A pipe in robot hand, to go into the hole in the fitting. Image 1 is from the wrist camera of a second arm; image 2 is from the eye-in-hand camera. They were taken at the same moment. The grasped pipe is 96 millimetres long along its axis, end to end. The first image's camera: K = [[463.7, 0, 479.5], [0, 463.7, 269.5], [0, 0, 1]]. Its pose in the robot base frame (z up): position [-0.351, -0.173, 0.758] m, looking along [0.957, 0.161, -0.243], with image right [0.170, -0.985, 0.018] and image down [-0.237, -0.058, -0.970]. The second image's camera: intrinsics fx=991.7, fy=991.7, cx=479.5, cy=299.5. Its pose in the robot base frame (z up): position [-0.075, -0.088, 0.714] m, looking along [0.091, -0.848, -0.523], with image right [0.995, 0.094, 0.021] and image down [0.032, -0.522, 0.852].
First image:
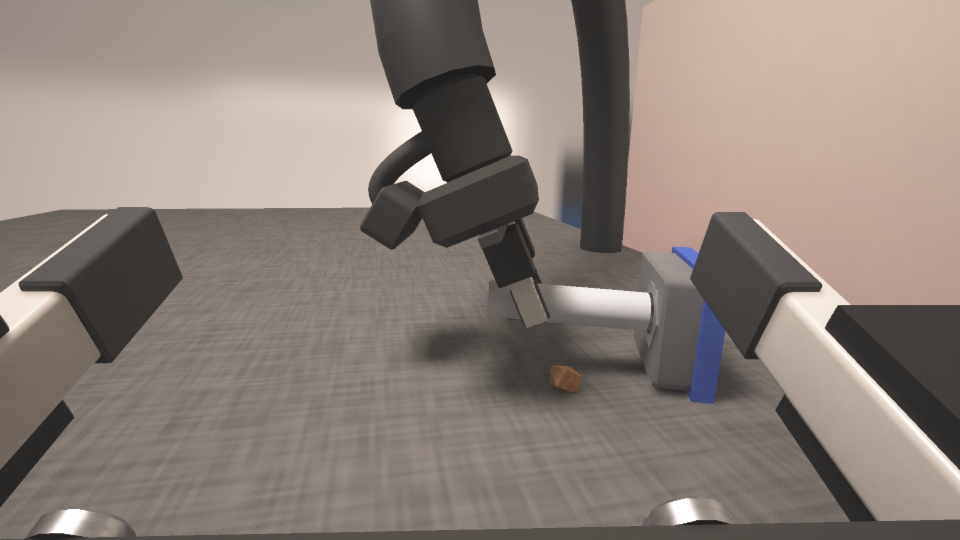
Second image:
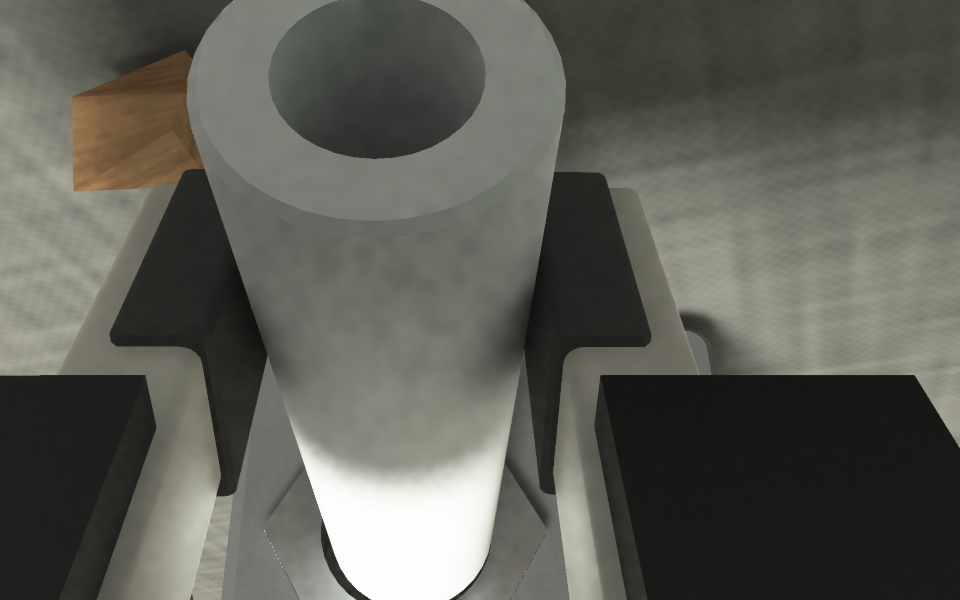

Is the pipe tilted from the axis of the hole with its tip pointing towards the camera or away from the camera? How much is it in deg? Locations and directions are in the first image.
Away, 4°
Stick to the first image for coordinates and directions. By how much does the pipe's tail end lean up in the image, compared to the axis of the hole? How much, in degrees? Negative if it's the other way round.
1
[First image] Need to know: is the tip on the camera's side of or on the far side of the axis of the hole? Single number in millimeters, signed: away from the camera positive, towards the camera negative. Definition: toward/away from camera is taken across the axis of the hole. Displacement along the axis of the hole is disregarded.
0.4
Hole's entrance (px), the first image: [649, 313]
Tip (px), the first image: [645, 311]
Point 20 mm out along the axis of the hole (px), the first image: [615, 310]
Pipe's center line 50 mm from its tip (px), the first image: [562, 304]
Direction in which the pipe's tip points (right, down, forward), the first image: [0.99, 0.08, -0.10]
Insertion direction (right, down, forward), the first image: [0.99, 0.06, -0.16]
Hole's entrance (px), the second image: [407, 528]
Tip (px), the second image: [412, 527]
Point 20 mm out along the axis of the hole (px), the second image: [412, 478]
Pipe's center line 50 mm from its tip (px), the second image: [401, 384]
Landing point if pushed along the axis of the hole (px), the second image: [411, 532]
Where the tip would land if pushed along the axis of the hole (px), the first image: [649, 312]
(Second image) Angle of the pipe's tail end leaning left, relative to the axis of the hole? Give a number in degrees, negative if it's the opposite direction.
3
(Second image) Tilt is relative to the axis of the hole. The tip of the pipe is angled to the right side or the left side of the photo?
It is angled to the right side.
